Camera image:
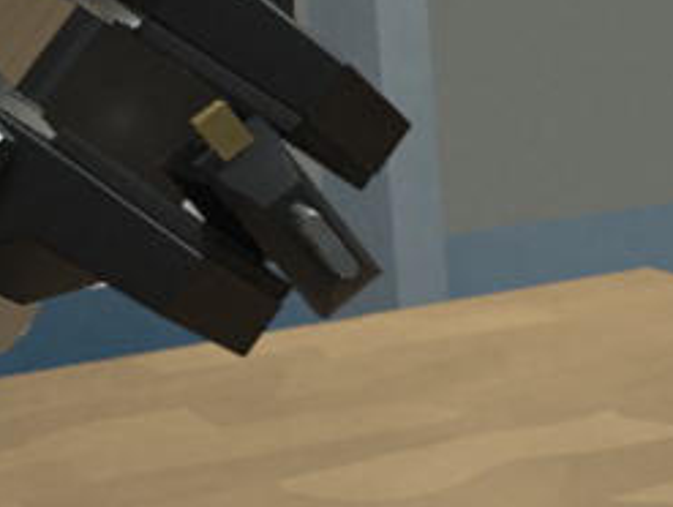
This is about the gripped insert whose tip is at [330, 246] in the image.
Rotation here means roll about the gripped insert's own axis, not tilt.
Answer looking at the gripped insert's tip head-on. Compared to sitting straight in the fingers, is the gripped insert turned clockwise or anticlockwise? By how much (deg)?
16 degrees clockwise

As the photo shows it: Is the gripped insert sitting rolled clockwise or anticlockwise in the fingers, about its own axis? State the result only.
Clockwise

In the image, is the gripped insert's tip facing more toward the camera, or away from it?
Toward

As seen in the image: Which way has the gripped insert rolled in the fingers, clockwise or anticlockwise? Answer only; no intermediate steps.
Clockwise
